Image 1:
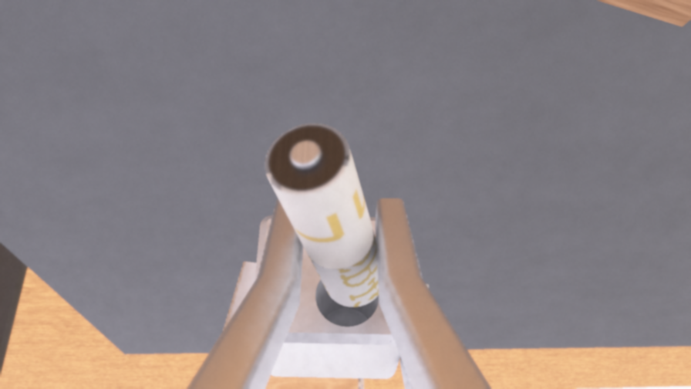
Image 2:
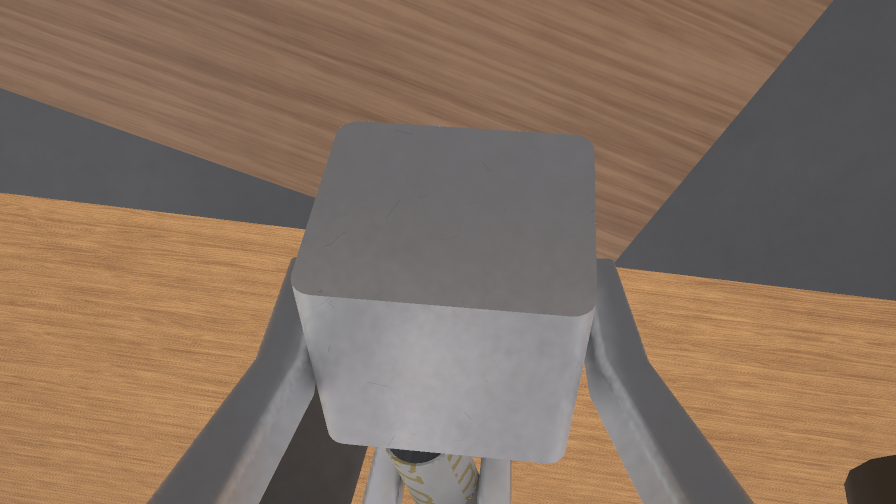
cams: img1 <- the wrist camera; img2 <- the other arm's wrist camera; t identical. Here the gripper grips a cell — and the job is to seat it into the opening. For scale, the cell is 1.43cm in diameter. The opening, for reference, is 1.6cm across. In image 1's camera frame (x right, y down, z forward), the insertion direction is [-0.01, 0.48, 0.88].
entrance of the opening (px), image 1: (347, 295)
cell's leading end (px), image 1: (355, 278)
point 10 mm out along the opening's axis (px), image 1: (347, 281)
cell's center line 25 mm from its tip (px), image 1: (335, 228)
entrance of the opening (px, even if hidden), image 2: (426, 394)
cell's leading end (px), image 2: (419, 430)
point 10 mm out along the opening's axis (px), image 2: (428, 424)
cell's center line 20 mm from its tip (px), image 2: (441, 476)
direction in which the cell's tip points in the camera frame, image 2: [-0.20, -0.64, -0.74]
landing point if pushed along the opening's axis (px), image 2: (417, 394)
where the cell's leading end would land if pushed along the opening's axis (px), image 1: (354, 295)
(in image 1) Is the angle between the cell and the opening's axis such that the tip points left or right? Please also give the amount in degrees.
10.6 degrees right
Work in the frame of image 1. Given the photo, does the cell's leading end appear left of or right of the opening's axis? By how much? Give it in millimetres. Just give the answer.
2 mm right
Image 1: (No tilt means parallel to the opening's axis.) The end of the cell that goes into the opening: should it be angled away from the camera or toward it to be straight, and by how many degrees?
Away from the camera, 2.2°
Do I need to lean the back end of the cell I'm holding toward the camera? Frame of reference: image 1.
Yes.
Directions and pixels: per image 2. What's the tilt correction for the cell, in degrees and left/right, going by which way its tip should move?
10.8° right
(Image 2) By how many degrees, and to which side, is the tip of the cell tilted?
10.8° to the left
